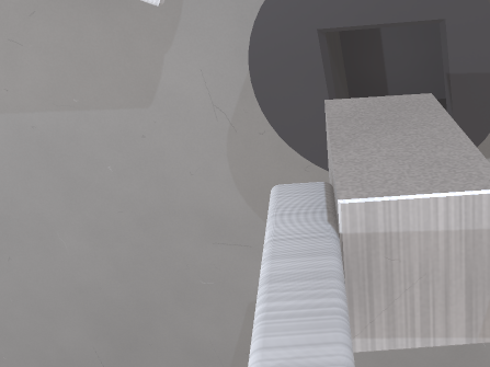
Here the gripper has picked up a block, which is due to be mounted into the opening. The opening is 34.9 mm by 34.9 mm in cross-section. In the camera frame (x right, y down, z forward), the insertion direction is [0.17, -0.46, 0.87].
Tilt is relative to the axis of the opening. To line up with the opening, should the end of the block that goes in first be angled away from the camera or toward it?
toward

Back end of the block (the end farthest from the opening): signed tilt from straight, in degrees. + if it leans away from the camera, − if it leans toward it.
-16°

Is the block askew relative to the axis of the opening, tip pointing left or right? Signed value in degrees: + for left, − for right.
10

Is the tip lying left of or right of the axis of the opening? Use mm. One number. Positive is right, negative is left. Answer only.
2.1

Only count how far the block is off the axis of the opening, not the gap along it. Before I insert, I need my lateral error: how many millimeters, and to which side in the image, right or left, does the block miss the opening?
2.1 mm, right

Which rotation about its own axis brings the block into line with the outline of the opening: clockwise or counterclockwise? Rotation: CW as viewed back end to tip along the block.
counterclockwise

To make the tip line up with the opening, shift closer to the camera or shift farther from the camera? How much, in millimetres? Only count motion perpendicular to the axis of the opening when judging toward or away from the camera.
closer, 1.8 mm

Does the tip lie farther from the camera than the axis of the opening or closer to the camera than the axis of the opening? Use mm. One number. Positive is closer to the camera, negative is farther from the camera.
-1.8

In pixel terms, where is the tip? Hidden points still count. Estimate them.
x=379, y=147

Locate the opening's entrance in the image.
x=387, y=82

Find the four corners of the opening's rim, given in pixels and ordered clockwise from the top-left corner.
x=323, y=34, x=439, y=25, x=448, y=128, x=340, y=133

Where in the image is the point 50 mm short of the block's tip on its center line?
x=408, y=225

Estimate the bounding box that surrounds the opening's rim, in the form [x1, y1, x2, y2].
[323, 25, 448, 133]

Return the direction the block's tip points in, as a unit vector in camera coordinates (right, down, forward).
[-0.04, -0.24, 0.97]

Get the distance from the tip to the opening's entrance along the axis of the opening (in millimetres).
35.0 mm

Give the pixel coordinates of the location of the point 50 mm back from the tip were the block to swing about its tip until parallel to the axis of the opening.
x=351, y=276

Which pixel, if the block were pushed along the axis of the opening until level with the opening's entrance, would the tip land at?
x=392, y=88

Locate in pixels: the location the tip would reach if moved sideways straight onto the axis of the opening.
x=373, y=139

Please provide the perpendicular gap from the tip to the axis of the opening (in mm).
2.8 mm
